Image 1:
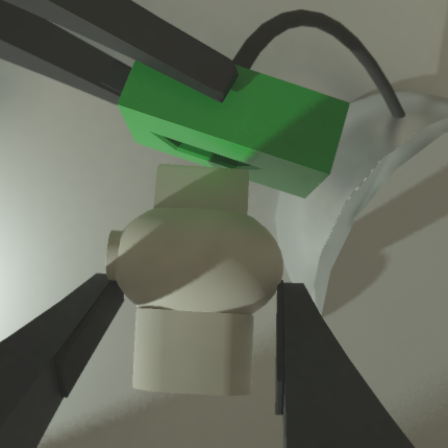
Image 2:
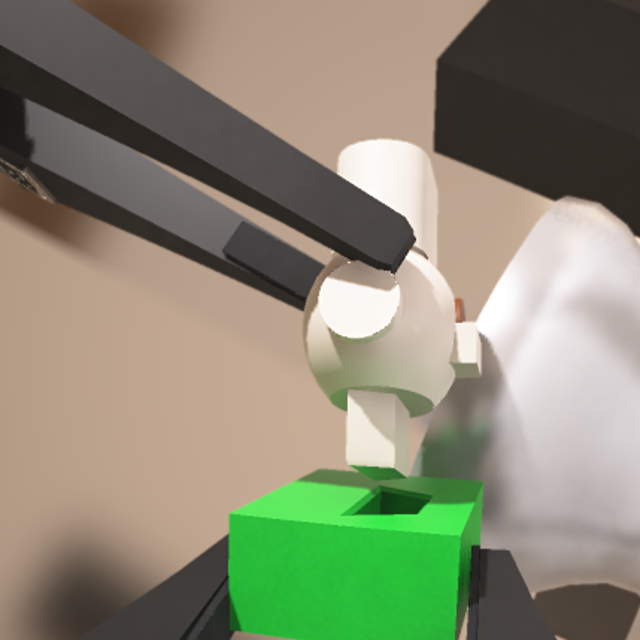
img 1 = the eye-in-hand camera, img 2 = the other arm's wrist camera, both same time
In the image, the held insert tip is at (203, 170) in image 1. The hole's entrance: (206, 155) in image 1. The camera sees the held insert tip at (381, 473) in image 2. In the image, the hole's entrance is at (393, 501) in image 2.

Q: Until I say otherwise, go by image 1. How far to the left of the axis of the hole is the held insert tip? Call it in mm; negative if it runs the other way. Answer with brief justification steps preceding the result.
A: Tip at (203, 170), hole at (206, 155)
Gap along the axis ≈ 3.9 mm
Pushed straight in, it lands at (208, 154)
Its miss has a component of 2.3 px to the right
Scale that way ≈ 4.36 px/mm
Offset = 2.3 / 4.36 = 0.5 mm
Answer: -0.5
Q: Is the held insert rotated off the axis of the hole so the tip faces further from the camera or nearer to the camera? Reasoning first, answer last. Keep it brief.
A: If it were straight, the held insert would be seen about 79° from end-on
It's seen about 73° from end-on
Its back end leans 79 - 73 = 6° nearer to the camera, so its tip points further from the camera
Answer: further
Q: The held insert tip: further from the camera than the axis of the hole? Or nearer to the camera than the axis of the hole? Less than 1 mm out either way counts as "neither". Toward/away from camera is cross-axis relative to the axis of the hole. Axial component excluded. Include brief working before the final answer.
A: Image 1: tip at (203, 170), hole at (206, 155)
Image 2: tip at (381, 473), hole at (393, 501)
Let g be the gap along the axis, d the offset away from image 1's camera, and s the offset to the right in image 1
s ≈ 0.5 mm
In image 1 it looks 3.4 mm out along the axis: 0.98 g + 0.22 d = 3.4
In image 2 it looks -2.0 mm across the axis (right is positive): 0.97 d + 0.25 s = -2.0
Solving: g = 4.0 mm, d = -2.2 mm
Answer: nearer
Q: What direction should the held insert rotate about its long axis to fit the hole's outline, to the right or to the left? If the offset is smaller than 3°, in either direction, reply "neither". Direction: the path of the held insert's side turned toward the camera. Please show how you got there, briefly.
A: Across its tip, its midline runs from (162, 167) to (244, 173)
Matched to the hole, that would run from (162, 167) to (244, 173)
So it's rolled about 0°
Answer: neither
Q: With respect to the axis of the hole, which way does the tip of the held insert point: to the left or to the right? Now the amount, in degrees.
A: left, 14°
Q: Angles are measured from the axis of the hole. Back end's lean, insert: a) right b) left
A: a
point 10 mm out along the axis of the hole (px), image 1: (192, 196)
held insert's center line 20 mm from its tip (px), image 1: (197, 258)
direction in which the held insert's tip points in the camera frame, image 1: [0.02, -0.94, 0.33]
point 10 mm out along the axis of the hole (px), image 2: (397, 434)
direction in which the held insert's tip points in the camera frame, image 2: [0.01, 0.97, -0.25]
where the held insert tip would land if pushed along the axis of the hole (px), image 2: (380, 499)
